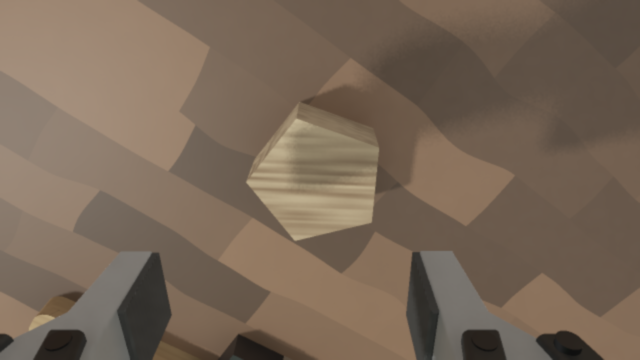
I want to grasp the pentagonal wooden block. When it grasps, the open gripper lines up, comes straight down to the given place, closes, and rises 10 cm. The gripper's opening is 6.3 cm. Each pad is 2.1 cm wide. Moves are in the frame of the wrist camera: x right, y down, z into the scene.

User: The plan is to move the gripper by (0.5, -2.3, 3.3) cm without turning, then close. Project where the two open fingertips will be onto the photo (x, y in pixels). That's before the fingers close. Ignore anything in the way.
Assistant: (215, 191) and (403, 190)

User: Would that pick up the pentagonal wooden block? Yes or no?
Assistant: No

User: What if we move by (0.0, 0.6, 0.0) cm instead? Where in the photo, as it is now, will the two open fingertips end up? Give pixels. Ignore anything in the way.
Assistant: (166, 309) and (408, 309)

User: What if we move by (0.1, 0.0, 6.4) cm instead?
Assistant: (223, 246) and (378, 246)

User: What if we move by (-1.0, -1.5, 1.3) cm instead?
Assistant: (148, 223) and (365, 222)

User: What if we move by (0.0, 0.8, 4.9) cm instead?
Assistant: (212, 274) and (381, 274)
